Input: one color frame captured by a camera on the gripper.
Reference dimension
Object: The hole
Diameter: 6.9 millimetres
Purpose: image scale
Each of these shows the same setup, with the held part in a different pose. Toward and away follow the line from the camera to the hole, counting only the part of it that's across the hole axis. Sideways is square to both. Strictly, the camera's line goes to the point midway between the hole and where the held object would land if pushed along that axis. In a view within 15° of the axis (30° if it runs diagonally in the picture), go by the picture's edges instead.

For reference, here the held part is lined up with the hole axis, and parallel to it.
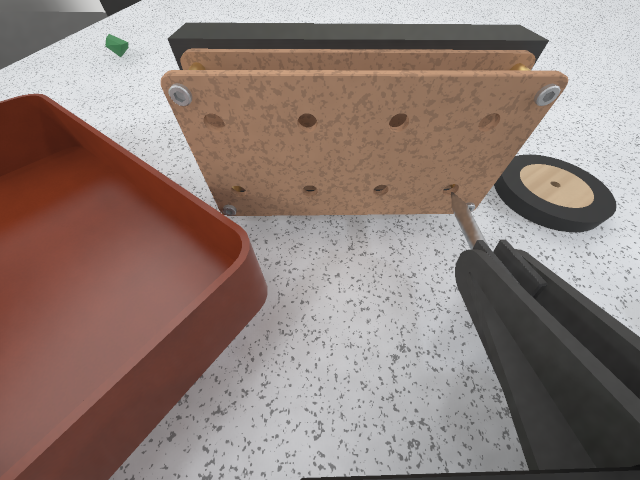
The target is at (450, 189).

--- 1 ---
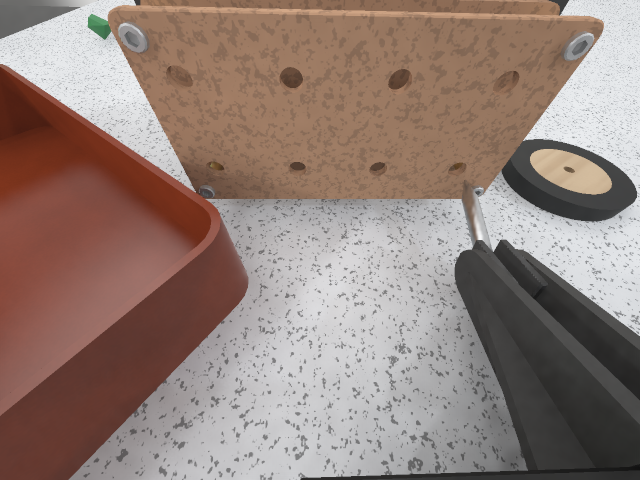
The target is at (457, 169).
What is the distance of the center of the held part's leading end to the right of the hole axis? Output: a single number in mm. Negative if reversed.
1
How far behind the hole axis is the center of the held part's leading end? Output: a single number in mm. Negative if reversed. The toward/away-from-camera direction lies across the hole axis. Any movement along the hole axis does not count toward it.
8
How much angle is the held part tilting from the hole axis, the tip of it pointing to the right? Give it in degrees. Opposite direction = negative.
11
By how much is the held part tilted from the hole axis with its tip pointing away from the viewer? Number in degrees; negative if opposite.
-10
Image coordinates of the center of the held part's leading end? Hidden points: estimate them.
(465, 180)

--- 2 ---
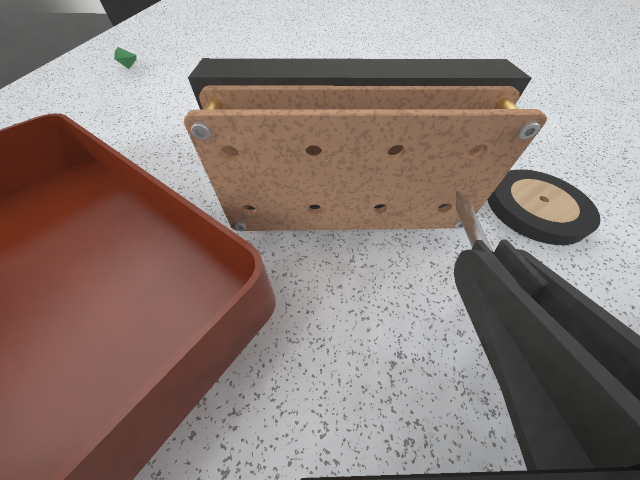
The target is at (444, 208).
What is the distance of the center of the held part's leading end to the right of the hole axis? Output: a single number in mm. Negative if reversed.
8
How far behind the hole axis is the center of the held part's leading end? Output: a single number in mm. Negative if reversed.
-10
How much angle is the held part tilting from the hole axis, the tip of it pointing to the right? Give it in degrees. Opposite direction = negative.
3
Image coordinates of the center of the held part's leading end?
(457, 191)

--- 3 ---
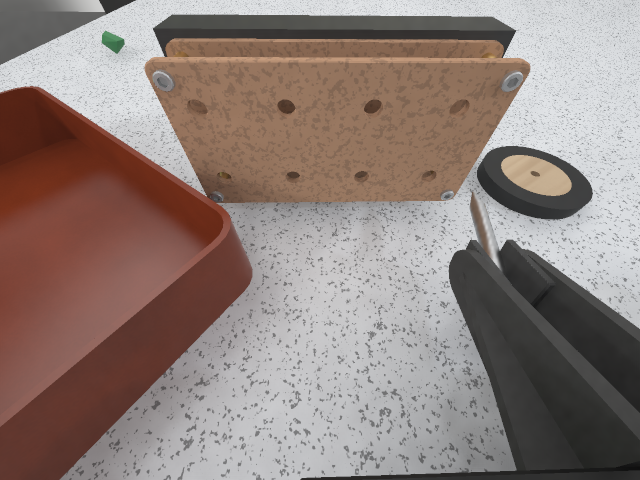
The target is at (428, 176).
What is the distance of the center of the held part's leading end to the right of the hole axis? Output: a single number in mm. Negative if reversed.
13
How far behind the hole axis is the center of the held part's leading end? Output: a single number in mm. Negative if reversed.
11
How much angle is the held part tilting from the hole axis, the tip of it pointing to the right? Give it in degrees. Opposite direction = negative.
9
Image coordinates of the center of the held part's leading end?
(473, 192)
